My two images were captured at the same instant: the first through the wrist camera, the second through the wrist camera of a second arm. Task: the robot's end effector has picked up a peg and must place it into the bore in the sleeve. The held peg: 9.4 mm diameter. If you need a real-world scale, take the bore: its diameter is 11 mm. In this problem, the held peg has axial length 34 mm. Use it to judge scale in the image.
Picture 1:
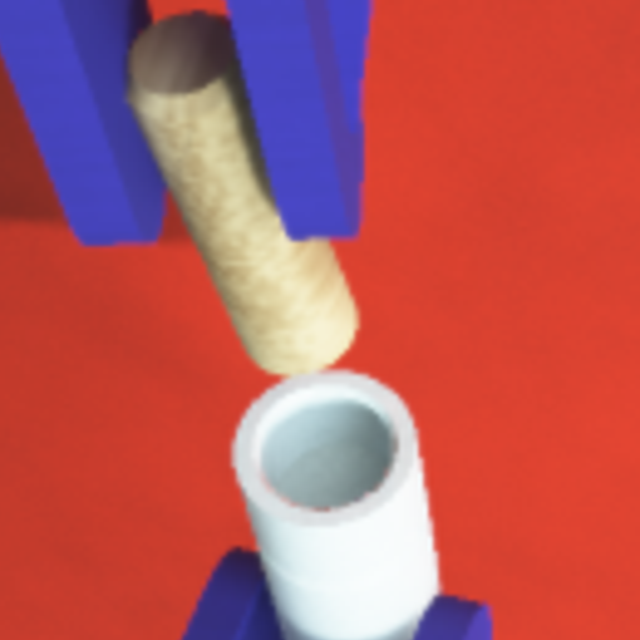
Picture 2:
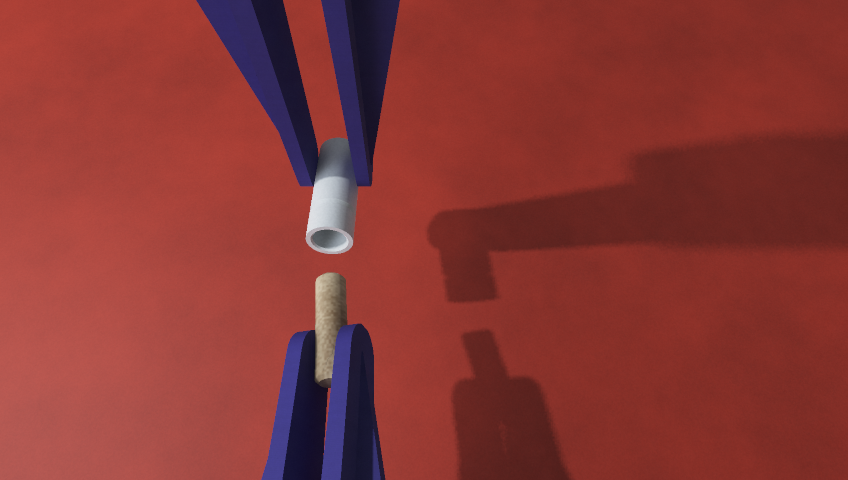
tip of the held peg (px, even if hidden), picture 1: (302, 333)
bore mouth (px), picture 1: (325, 447)
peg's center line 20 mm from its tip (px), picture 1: (236, 181)
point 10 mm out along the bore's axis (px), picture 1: (311, 383)
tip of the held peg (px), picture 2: (330, 278)
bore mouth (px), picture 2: (329, 240)
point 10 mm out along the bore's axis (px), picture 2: (326, 266)
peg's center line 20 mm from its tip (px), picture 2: (331, 336)
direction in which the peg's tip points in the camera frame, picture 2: [-0.11, -0.80, 0.59]
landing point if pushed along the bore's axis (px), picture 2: (334, 245)
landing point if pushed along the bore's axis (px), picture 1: (320, 416)
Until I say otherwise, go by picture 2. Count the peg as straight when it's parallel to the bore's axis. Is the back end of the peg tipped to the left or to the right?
right
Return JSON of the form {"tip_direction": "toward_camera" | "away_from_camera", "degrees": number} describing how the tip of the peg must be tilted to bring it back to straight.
{"tip_direction": "toward_camera", "degrees": 3}
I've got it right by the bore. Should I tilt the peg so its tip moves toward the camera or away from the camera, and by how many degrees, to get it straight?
Tip toward the camera, 3°
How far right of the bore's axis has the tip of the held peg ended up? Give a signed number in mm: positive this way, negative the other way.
2
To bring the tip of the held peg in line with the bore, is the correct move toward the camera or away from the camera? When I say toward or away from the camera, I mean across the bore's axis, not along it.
toward
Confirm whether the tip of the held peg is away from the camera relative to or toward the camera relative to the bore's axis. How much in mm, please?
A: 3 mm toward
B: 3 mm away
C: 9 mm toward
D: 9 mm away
B
